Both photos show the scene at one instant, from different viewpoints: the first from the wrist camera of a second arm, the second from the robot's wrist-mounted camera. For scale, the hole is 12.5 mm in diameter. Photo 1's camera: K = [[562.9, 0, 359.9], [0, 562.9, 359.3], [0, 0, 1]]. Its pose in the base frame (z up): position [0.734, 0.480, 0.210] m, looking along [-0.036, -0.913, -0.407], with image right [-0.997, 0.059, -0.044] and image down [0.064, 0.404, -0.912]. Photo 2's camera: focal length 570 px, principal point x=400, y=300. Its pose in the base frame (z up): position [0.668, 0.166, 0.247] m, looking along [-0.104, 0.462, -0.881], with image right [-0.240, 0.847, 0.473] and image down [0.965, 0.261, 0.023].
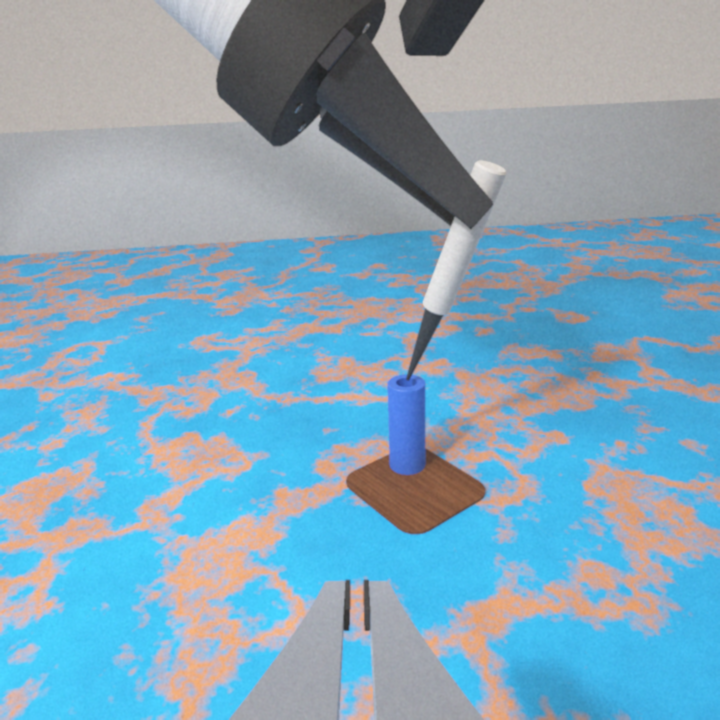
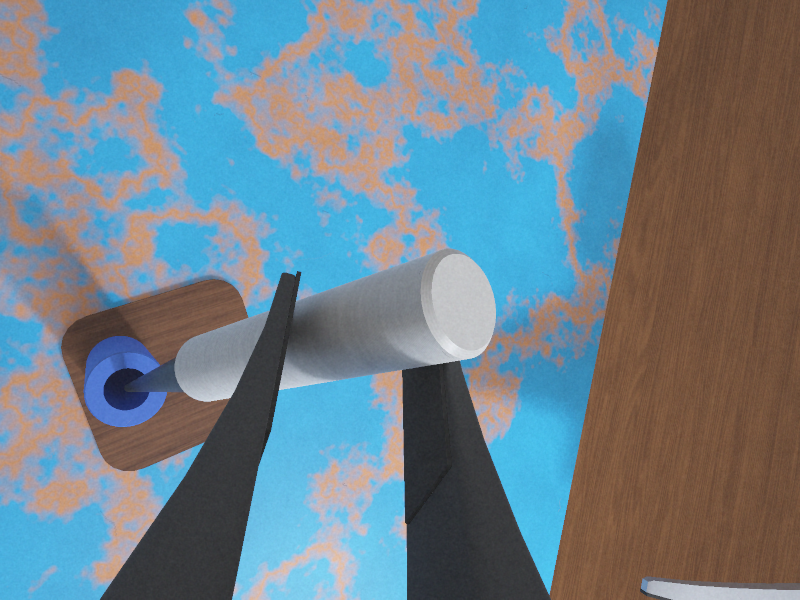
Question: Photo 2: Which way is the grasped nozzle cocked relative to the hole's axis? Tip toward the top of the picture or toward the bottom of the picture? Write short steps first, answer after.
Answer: Tip at x=128, y=387
50 mm back along its center line: x=204, y=368
If it were straight, that would be at x=140, y=424
The difference has a component of 48.1 px toward the top of the picture
At about 4.43 px/mm, that's 48.1 / 4.43 = 10.9 mm
Its tail end leans asin(10.9 / 50) = 13° that way, so its tip points toward the bottom of the picture
Final answer: down

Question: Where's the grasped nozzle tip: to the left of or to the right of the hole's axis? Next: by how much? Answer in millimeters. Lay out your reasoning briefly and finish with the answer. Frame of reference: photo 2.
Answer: Tip at x=128, y=387, hole at x=127, y=389
Gap along the axis ≈ 1.8 mm
Pushed straight in, it lands at x=127, y=386
Its miss has a component of 0.9 px right
Scale that way ≈ 3.74 px/mm
Offset = 0.9 / 3.74 = 0.2 mm
Final answer: right, 0.2 mm

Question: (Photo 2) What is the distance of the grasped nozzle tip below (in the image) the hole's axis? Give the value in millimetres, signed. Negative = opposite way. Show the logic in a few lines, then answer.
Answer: Tip at x=128, y=387, hole at x=127, y=389
Gap along the axis ≈ 1.8 mm
Pushed straight in, it lands at x=127, y=386
Its miss has a component of 2.2 px toward the top of the picture
Scale that way ≈ 3.36 px/mm
Offset = 2.2 / 3.36 = 0.7 mm
Final answer: -0.7

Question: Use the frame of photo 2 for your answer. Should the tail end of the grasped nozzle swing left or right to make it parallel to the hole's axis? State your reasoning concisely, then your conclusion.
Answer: Tip at x=128, y=387
50 mm back along its center line: x=204, y=368
If it were straight, that would be at x=140, y=424
The difference has a component of 66.6 px right
At about 4.77 px/mm, that's 66.6 / 4.77 = 14.0 mm
Its tail end leans asin(14.0 / 50) = 16° that way, so its tip points left
Final answer: left

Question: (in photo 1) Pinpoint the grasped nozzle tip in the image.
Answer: x=407, y=379

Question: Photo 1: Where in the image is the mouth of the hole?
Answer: x=406, y=382

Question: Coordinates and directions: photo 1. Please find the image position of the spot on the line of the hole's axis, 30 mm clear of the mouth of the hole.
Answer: x=405, y=335

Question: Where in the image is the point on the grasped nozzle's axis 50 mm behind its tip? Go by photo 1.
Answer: x=435, y=308

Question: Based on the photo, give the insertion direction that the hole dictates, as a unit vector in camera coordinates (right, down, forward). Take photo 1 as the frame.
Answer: [0.04, 0.91, 0.41]

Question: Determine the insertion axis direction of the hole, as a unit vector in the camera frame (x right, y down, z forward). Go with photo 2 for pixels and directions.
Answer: [-0.47, -0.02, 0.88]

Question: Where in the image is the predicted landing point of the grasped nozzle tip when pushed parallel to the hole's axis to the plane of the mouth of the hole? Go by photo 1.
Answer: x=407, y=382
